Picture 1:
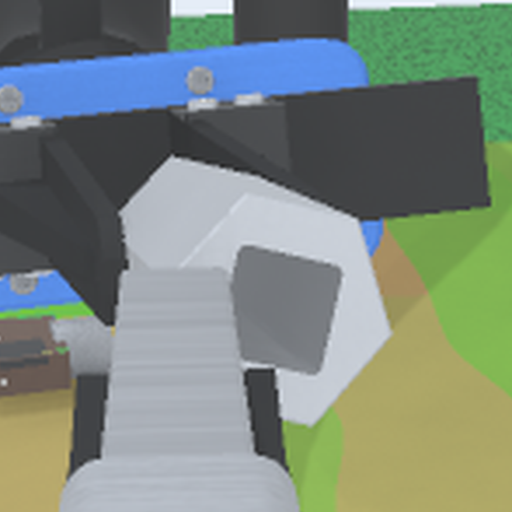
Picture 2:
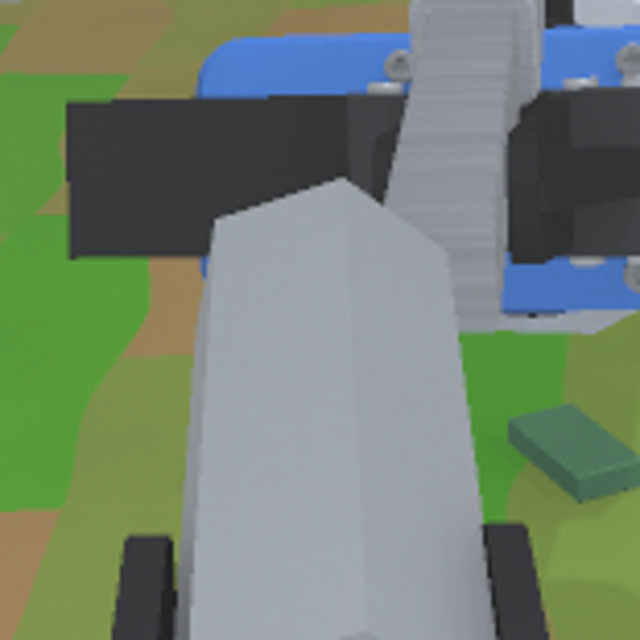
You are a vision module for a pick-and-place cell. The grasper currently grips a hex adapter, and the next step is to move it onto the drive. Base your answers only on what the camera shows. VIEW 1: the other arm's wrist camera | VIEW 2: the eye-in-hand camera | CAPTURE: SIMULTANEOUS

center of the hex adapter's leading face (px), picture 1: (279, 310)
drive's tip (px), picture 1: (175, 322)
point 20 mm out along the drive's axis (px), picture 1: (174, 266)
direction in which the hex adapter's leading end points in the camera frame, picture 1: [0.16, -0.08, -0.98]
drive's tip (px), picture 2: (438, 281)
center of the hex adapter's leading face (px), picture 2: (320, 290)
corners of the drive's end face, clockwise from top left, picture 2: (375, 228), (494, 226), (500, 332), (384, 333)
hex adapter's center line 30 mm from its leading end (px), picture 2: (327, 542)
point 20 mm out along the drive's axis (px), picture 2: (417, 413)
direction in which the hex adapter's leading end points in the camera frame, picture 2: [-0.03, -0.42, 0.91]
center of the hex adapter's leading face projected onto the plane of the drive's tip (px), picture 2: (323, 279)
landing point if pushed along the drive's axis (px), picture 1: (281, 315)

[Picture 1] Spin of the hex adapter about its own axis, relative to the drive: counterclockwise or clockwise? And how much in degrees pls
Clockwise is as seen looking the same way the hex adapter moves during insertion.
counterclockwise, 15.2 degrees

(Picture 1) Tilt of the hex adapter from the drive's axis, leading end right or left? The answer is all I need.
right

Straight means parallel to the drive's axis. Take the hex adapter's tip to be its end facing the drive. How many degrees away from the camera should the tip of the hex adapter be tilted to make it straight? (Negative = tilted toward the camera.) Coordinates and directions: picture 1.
5.0°
